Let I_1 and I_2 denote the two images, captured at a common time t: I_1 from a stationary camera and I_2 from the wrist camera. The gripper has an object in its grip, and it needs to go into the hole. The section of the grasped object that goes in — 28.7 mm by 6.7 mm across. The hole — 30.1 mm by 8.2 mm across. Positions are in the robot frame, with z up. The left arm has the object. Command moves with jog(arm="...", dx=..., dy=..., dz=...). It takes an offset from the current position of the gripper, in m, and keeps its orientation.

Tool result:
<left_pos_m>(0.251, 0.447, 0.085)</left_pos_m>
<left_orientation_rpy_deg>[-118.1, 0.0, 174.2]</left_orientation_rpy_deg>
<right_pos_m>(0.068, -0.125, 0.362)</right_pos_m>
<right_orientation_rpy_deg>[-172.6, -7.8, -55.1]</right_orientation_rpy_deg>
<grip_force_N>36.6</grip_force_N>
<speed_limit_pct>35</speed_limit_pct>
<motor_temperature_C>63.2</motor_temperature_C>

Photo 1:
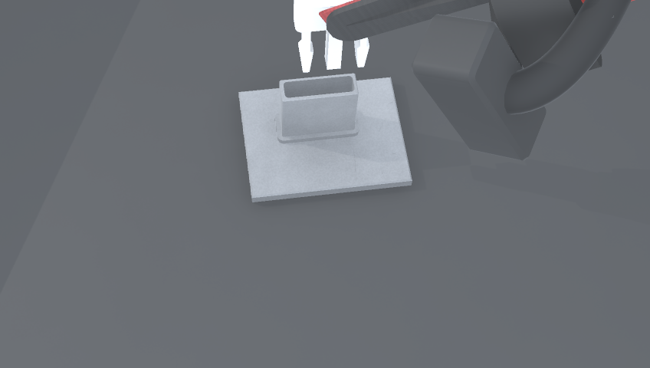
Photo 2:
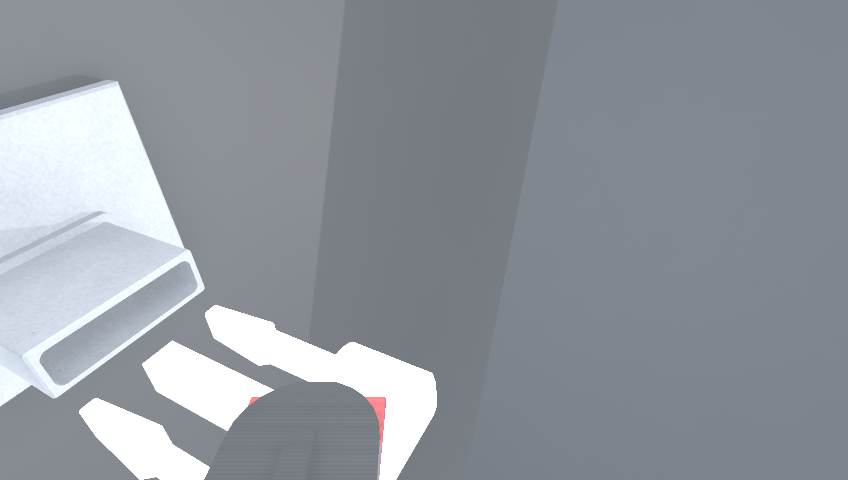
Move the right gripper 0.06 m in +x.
jog(arm="right", dx=0.060, dy=0.000, dz=0.000)
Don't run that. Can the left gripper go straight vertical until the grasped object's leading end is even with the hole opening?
jog(arm="left", dx=0.000, dy=0.000, dz=-0.016)
